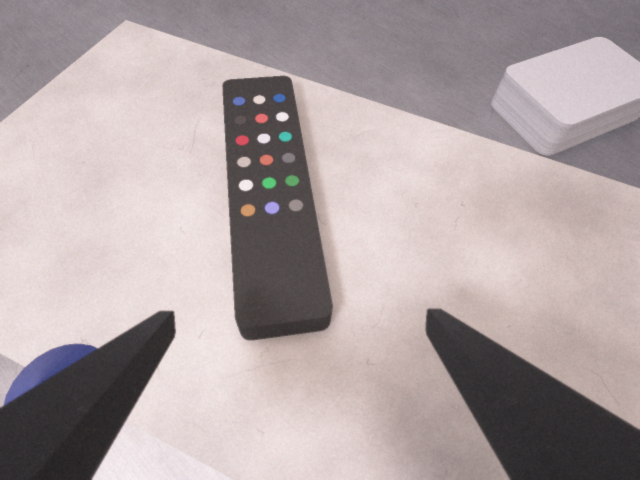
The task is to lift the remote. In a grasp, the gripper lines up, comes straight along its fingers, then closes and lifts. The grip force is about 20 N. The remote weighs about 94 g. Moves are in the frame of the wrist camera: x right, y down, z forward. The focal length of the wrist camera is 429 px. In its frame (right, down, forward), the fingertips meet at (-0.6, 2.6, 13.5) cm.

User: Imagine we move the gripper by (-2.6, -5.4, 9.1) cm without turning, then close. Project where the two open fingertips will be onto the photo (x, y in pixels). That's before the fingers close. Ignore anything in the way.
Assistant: (183, 185) and (334, 185)

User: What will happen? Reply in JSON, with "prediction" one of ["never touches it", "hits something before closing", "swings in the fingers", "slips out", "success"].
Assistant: {"prediction": "success"}

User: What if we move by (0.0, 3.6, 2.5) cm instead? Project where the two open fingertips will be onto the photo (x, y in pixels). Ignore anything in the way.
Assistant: (197, 405) and (409, 402)

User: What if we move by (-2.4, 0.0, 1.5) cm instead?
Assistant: (121, 313) and (348, 312)

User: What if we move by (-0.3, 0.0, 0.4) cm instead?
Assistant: (170, 319) and (413, 317)
